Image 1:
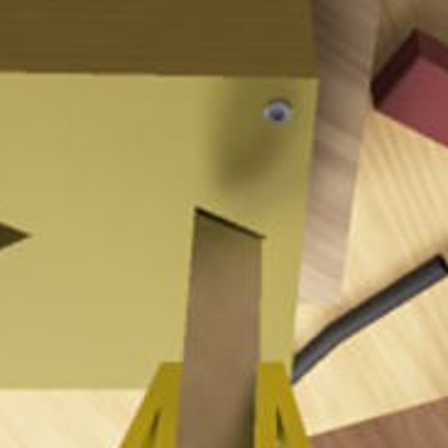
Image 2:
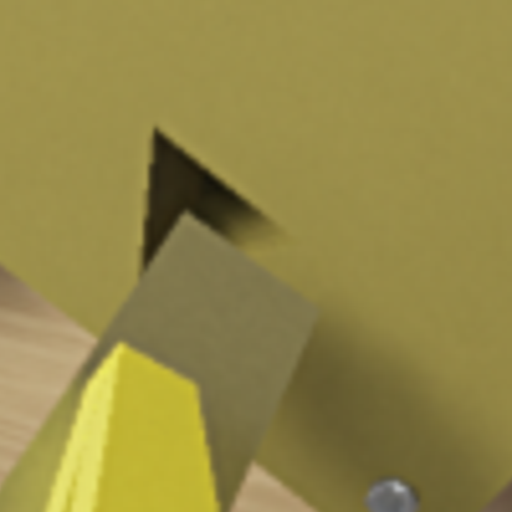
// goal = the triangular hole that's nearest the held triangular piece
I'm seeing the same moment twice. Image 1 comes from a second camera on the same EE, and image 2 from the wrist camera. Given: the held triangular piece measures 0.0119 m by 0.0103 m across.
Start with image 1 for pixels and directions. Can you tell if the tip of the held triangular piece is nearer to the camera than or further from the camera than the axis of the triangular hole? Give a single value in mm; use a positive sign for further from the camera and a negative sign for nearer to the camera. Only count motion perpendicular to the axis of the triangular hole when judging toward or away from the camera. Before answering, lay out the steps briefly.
Image 1: tip at x=218, y=240, triangular hole at x=219, y=237
Image 2: tip at x=228, y=292, triangular hole at x=196, y=221
Let g be the gap along the axis, d the offset away from image 1's camera, and s the offset to the right in image 1
s ≈ -0.1 mm
In image 1 it looks 0.5 mm out along the axis: 0.69 g + 0.73 d = 0.5
In image 2 it looks 4.7 mm across the axis (right is positive): -1.0 d - 0.09 s = 4.7
Solving: g = 5.7 mm, d = -4.7 mm
Answer: -4.7
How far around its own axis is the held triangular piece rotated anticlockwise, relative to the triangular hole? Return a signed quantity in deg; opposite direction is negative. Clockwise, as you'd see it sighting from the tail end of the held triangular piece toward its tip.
3
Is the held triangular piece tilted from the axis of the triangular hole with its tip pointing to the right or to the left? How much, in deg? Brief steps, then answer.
Tip at x=218, y=240
30 mm back along its center line: x=210, y=390
If it were straight, that would be at x=219, y=390
The difference has a component of 9.4 px to the left
At about 7.22 px/mm, that's 9.4 / 7.22 = 1.3 mm
Its tail end leans asin(1.3 / 30) = 2° that way, so its tip points to the right
Answer: 2° right
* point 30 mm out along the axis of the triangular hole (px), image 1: x=220, y=380
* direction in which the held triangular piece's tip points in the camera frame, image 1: [0.00, -0.75, 0.66]
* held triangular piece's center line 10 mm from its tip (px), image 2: x=193, y=354
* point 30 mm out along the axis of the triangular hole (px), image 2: x=62, y=424
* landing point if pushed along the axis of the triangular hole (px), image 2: x=247, y=258
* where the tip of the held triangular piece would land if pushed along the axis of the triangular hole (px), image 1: x=218, y=215
